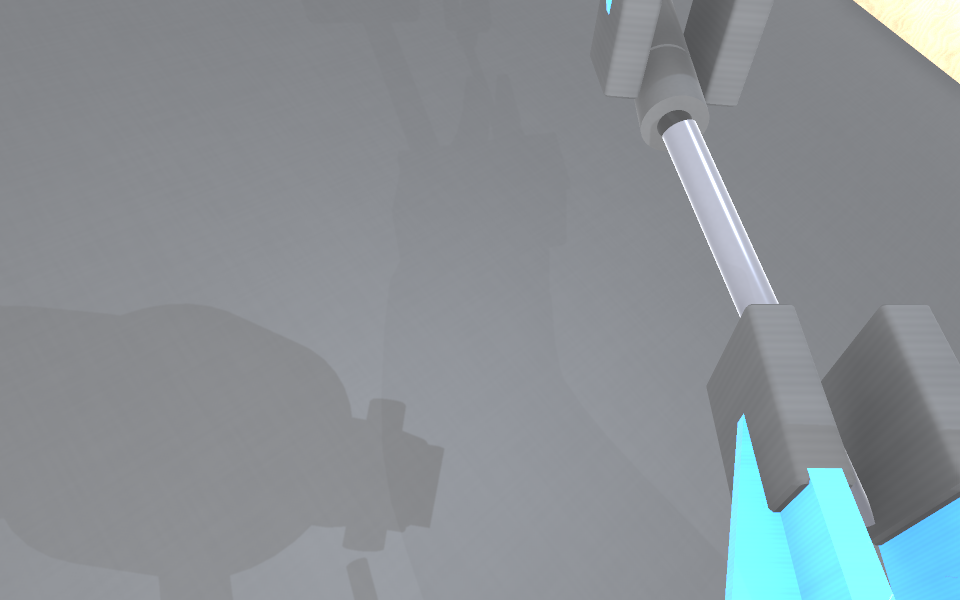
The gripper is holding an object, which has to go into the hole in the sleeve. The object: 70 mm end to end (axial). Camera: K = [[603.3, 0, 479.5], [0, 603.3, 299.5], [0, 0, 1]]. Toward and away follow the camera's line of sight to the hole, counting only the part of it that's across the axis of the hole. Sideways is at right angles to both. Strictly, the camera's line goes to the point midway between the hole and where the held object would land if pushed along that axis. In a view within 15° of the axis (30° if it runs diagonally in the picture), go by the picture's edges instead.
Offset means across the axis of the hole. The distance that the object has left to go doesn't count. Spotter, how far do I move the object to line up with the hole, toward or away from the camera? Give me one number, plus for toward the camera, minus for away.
-1.8 mm
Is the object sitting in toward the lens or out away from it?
in
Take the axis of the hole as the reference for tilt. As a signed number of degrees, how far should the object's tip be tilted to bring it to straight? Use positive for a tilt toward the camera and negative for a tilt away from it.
-26°
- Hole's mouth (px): (674, 124)
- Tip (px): (679, 130)
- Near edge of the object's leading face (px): (678, 122)
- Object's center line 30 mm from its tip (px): (745, 280)
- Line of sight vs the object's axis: 65°
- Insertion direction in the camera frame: [0.04, -0.79, 0.61]
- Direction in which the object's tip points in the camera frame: [-0.27, -0.92, 0.29]
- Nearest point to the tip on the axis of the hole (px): (678, 138)
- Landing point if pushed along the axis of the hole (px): (675, 116)
